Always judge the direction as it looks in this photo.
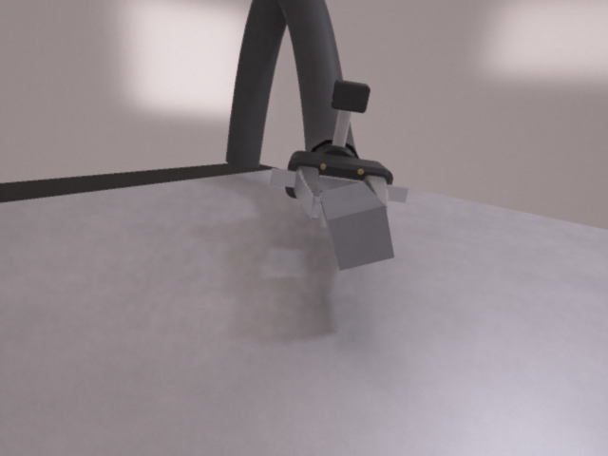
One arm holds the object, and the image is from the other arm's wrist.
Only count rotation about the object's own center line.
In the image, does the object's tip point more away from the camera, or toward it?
toward
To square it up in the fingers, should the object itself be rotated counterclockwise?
no
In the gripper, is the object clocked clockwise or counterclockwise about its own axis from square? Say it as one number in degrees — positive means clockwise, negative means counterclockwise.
-22
